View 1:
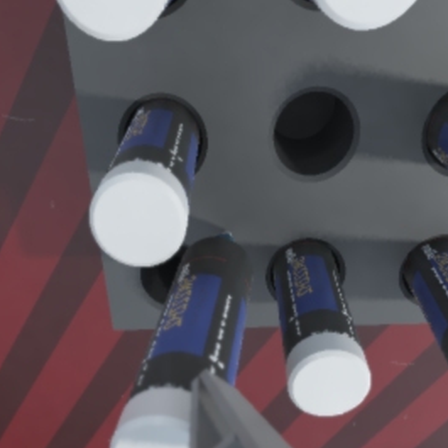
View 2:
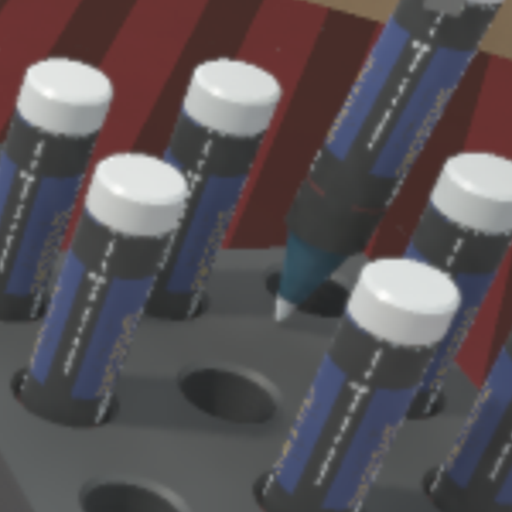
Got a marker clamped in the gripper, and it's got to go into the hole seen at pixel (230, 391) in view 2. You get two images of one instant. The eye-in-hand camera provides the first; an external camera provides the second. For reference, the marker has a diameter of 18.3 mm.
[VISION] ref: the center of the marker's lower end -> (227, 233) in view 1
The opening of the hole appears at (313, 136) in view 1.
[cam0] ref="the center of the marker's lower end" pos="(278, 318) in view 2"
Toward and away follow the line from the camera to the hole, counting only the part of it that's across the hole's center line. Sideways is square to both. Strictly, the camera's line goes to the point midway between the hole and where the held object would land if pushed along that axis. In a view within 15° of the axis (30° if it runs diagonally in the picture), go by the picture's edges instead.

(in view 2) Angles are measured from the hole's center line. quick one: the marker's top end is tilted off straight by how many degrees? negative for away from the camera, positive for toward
-4°
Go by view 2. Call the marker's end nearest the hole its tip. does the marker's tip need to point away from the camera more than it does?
yes
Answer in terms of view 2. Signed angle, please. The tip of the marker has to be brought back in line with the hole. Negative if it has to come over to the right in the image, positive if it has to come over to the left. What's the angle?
-5°
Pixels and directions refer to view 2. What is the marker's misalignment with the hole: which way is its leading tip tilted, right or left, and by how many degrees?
Left, 5 degrees
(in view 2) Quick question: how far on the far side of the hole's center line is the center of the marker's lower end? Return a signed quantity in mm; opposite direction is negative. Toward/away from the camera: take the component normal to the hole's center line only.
+33
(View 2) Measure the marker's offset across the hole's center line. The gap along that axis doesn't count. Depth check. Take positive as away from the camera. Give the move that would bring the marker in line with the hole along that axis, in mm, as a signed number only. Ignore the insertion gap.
-33
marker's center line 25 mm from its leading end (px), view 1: (215, 275)
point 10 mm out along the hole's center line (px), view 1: (318, 147)
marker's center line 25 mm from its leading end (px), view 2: (329, 224)
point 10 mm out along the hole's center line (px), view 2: (245, 354)
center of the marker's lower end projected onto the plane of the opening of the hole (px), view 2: (276, 325)
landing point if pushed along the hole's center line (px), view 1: (227, 231)
